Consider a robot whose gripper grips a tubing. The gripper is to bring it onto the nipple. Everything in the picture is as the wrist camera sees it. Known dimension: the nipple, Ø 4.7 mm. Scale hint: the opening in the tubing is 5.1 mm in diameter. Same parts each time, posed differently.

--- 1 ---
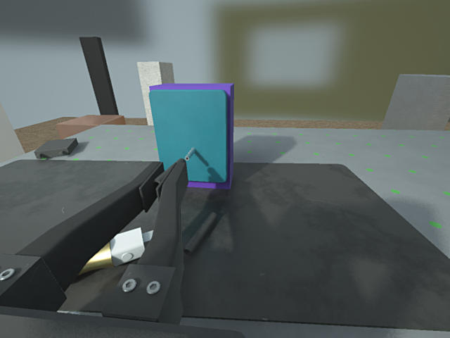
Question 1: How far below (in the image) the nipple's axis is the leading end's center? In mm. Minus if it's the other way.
-0.2

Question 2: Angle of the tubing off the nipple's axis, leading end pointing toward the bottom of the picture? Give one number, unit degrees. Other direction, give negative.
3
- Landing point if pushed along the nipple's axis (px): [185, 158]
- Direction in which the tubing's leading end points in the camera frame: [0.20, -0.38, 0.90]
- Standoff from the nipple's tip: 8.5 mm

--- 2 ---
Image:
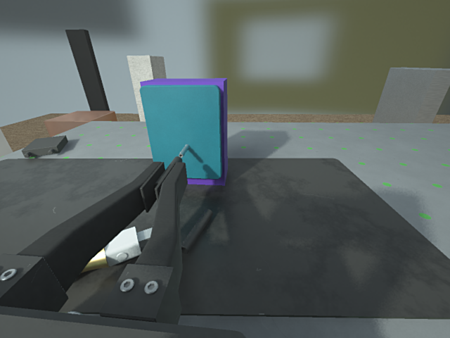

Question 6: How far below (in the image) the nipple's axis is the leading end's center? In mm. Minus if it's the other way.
1.3
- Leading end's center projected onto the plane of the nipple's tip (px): [180, 157]
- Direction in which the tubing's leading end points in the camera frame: [0.09, -0.46, 0.88]
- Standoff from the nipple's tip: 6.9 mm

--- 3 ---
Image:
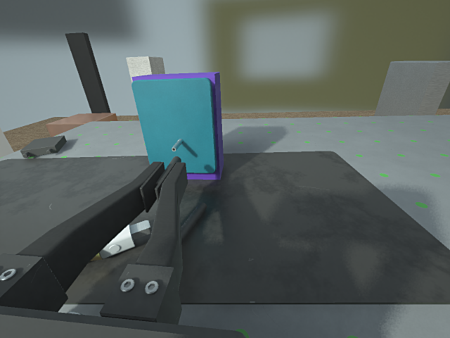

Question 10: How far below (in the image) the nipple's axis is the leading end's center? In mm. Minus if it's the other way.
6.1
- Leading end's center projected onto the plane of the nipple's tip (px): [180, 155]
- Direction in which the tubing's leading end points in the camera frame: [0.06, -0.47, 0.88]
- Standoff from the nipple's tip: 9.2 mm

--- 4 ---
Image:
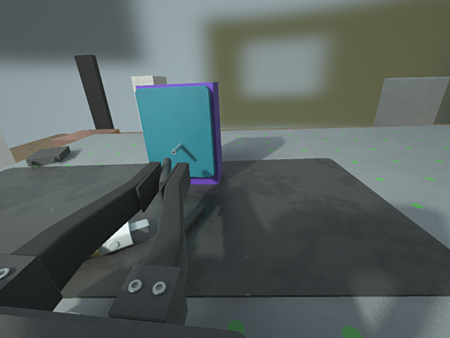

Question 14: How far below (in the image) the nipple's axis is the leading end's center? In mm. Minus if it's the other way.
3.3

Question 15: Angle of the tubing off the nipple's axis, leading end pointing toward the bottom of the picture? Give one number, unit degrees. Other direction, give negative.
-1
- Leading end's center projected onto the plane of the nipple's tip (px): [173, 155]
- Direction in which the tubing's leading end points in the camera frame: [-0.22, -0.40, 0.89]
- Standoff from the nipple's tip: 15.5 mm

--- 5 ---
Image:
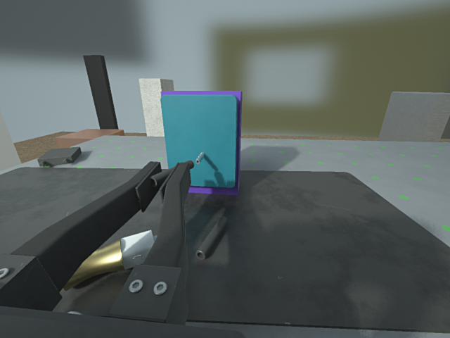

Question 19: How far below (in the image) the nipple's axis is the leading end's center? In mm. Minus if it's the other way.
-0.9

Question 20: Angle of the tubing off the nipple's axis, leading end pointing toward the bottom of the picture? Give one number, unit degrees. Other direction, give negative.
2
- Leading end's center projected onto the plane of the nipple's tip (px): [193, 160]
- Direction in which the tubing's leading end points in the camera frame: [0.45, -0.30, 0.84]
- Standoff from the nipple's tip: 9.1 mm
